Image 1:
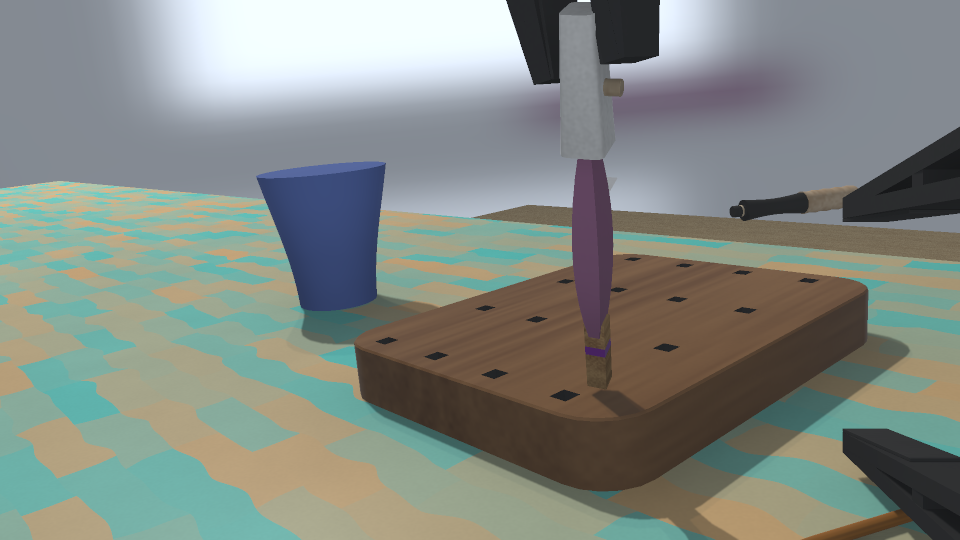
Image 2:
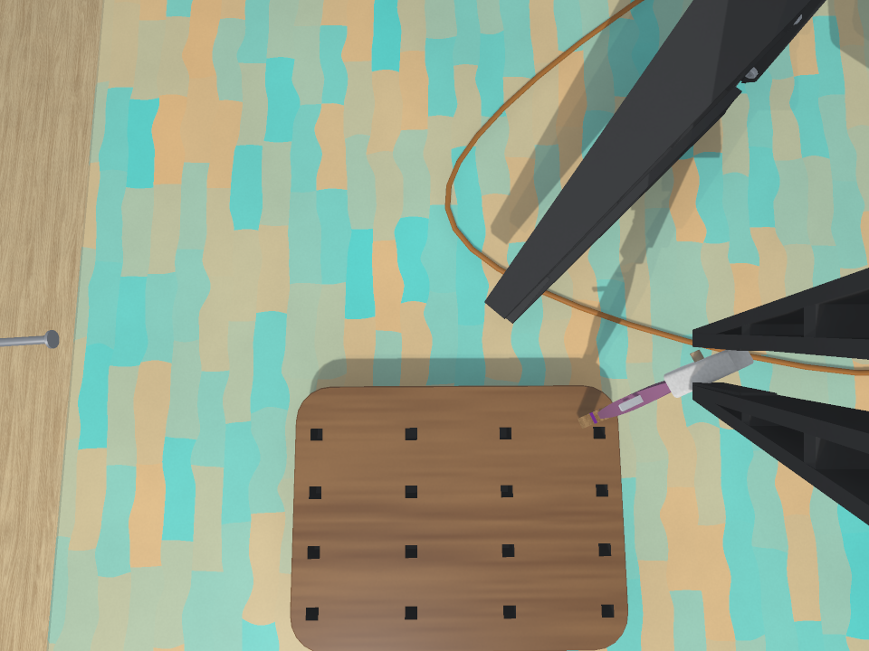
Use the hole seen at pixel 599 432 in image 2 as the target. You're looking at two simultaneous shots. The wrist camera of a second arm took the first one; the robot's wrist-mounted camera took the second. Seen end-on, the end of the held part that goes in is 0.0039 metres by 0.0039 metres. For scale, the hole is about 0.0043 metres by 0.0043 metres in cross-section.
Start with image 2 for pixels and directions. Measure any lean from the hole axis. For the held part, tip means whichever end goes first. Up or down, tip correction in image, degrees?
Up 15.9°
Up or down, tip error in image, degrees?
Down 15.9°
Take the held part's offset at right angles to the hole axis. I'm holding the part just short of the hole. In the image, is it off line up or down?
up
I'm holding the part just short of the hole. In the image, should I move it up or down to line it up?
down
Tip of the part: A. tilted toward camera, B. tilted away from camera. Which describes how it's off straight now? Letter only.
A
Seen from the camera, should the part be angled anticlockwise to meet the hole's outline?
No
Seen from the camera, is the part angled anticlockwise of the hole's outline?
Yes
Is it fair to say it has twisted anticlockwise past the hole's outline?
Yes
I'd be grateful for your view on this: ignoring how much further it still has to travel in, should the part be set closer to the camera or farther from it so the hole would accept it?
farther
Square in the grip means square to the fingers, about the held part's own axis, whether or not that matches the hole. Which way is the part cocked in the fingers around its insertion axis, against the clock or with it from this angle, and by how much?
Against the clock, 17.8°
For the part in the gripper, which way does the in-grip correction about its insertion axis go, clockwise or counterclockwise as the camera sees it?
clockwise
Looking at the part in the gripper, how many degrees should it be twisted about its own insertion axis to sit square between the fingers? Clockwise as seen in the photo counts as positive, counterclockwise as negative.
17.8°
